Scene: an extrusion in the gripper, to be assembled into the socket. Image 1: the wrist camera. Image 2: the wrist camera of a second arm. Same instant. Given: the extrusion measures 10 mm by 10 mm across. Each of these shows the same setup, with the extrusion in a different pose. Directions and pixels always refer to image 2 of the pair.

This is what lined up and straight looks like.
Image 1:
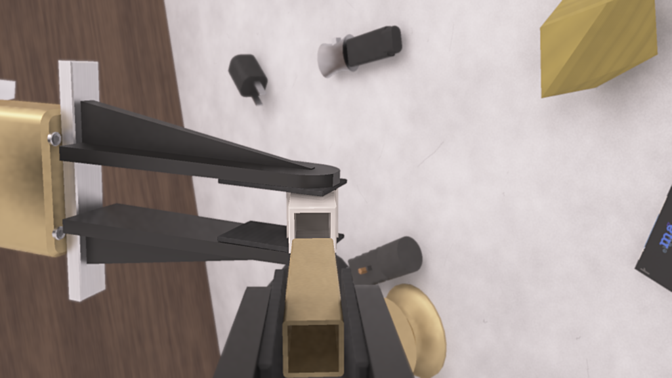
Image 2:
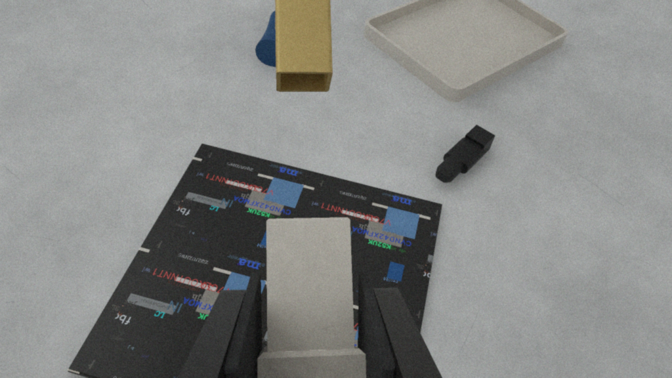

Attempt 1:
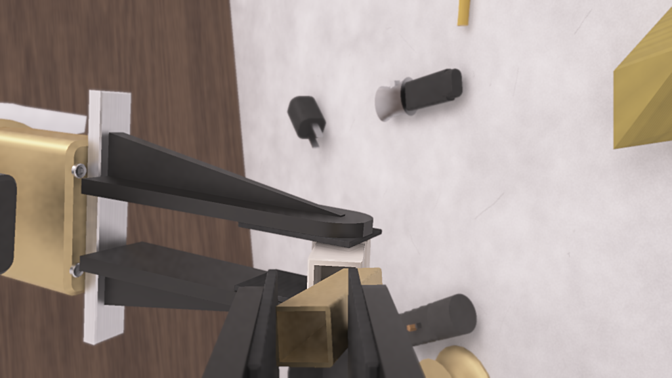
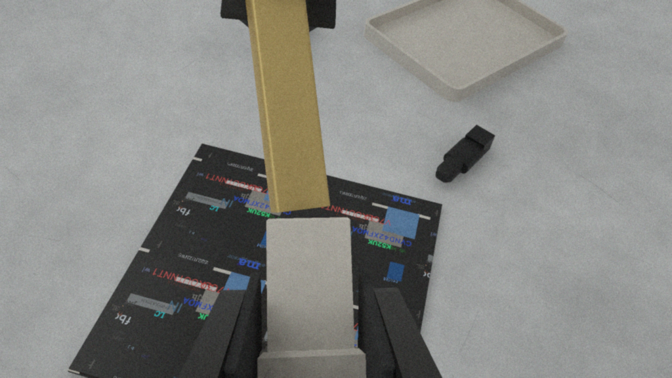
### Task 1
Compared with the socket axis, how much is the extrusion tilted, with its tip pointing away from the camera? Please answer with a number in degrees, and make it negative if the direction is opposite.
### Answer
10

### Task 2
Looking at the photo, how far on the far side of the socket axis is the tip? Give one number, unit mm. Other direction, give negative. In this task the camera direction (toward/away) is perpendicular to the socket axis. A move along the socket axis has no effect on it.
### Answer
7

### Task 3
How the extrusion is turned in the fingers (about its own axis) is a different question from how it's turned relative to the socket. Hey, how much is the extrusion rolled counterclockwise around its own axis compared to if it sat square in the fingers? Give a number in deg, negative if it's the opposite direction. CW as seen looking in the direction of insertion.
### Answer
3
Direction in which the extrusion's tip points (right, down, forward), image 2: [0.12, 0.99, -0.01]

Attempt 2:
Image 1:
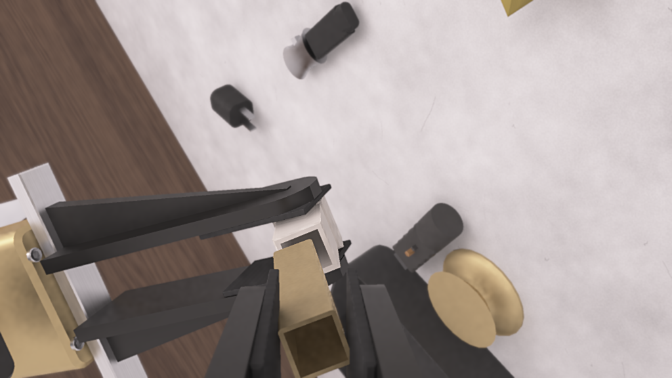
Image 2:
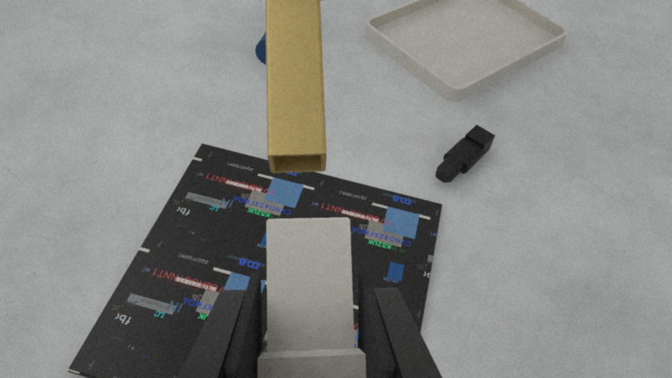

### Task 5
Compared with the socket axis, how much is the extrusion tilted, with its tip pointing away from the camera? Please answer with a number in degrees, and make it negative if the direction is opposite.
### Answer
-5

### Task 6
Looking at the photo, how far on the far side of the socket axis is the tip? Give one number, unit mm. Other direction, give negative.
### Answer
-1

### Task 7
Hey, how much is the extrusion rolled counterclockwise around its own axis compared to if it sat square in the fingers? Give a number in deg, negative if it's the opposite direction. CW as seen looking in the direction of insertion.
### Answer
19
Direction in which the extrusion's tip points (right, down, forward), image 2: [0.05, 0.96, -0.28]
